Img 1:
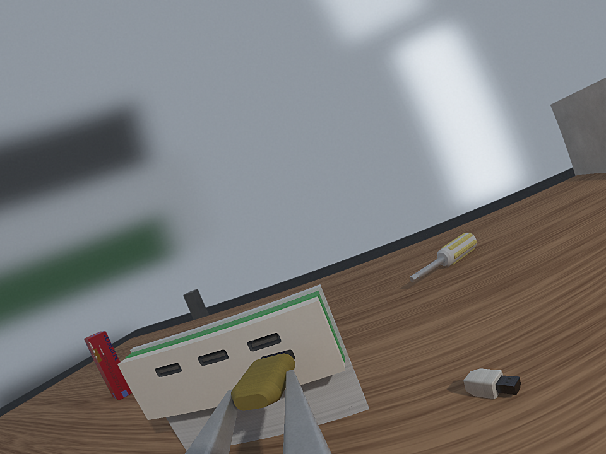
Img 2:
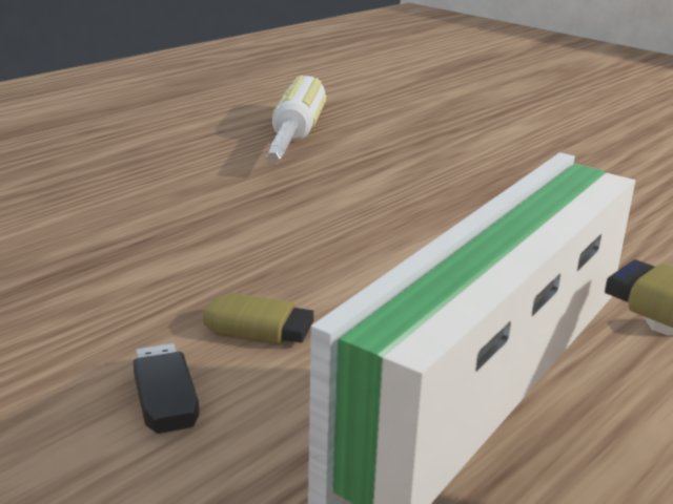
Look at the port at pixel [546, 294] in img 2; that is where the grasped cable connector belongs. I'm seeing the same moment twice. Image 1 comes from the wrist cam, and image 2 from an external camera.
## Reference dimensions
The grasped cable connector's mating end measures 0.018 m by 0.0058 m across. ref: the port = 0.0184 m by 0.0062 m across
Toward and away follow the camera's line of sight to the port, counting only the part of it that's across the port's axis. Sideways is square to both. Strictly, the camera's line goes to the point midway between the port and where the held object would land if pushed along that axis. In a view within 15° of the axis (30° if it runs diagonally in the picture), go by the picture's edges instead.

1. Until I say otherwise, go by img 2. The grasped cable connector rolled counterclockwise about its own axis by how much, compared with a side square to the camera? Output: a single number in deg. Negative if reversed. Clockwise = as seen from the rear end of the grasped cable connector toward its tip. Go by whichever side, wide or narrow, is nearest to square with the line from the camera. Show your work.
Across its tip, its midline runs from (618, 284) to (621, 267)
Square to the camera, that would run from (616, 284) to (623, 266)
So it's rolled about 28° counterclockwise
So: 28
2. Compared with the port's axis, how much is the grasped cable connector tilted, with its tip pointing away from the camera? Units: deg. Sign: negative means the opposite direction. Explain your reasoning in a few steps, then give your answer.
Tip at (619, 275)
10 mm back along its center line: (651, 287)
If it were straight, that would be at (653, 286)
The difference has a component of 0.9 px toward the camera
At about 0.67 px/mm, that's 0.9 / 0.67 = 1.3 mm
Its rear end leans asin(1.3 / 10) = 7° that way, so its tip points away from the camera
So: 7
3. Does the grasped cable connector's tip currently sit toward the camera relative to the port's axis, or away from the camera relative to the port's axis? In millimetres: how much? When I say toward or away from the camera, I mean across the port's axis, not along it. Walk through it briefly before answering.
Img 2: tip at (619, 275), port at (546, 294)
Img 1: tip at (277, 357), port at (212, 357)
Let g be the gap along the axis, d the offset away from img 2's camera, and s the offset downward in img 2
s ≈ -11.1 mm
In img 2 it looks 18.3 mm out along the axis: 0.96 g + 0.28 d + 0.01 s = 18.3
In img 1 it looks 26.4 mm across the axis (right is positive): 0.87 d + 0.49 s = 26.4
Solving: g = 8.5 mm, d = 36.6 mm
So: away, 36.6 mm
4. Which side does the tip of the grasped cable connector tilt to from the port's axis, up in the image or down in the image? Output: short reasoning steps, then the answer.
Tip at (619, 275)
10 mm back along its center line: (651, 287)
If it were straight, that would be at (653, 286)
The difference has a component of 2.3 px down in the image
At about 3.44 px/mm, that's 2.3 / 3.44 = 0.7 mm
Its rear end leans asin(0.7 / 10) = 4° that way, so its tip points up in the image
So: up
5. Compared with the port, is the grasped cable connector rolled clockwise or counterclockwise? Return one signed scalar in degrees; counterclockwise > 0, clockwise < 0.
0
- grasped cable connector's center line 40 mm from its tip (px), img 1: (251, 400)
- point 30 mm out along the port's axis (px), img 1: (194, 382)
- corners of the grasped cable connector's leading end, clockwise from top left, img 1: (260, 356), (291, 348), (296, 358), (264, 366)
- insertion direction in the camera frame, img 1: [0.07, -0.05, 1.00]
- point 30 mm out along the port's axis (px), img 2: (659, 331)
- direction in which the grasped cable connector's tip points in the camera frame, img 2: [-0.72, -0.33, 0.61]
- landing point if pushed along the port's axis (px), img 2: (592, 267)
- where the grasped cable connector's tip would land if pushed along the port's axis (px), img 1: (279, 351)
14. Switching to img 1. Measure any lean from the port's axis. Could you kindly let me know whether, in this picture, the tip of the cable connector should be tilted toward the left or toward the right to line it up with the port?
The tip should be tilted toward the left.
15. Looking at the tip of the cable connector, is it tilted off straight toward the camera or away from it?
Toward
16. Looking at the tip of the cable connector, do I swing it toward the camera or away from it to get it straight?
Away
